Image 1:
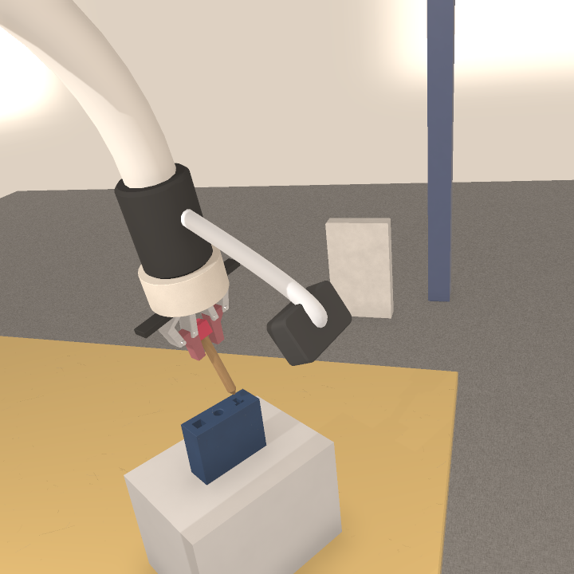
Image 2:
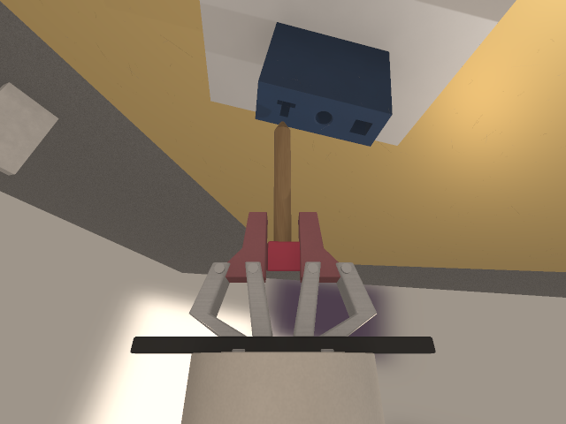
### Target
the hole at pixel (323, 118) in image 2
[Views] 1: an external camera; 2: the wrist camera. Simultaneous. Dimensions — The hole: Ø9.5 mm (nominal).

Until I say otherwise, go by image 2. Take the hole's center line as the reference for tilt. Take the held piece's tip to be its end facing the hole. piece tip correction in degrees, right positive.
10
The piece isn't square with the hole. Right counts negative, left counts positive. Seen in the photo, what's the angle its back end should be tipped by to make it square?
10°
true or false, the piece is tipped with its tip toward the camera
true
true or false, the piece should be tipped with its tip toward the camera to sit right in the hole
false
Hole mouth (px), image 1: x=218, y=412
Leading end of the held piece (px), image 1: x=234, y=394
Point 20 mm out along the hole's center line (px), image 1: x=215, y=394
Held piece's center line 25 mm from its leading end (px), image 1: x=223, y=373
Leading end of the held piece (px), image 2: x=282, y=122
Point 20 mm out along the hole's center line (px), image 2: x=320, y=144
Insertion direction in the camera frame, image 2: [0.16, -0.87, 0.46]
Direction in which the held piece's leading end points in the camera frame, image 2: [0.00, -0.98, 0.22]
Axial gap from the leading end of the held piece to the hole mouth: 7 mm
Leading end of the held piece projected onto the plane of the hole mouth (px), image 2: x=284, y=113
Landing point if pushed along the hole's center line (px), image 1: x=235, y=399
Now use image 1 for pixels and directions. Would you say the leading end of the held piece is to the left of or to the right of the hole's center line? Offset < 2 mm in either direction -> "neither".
Right
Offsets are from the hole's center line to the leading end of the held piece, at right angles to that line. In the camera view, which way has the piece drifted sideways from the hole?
To the right
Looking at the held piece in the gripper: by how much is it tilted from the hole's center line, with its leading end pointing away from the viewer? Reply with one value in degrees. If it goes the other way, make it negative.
-6
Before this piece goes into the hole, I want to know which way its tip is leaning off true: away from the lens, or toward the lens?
Toward the lens
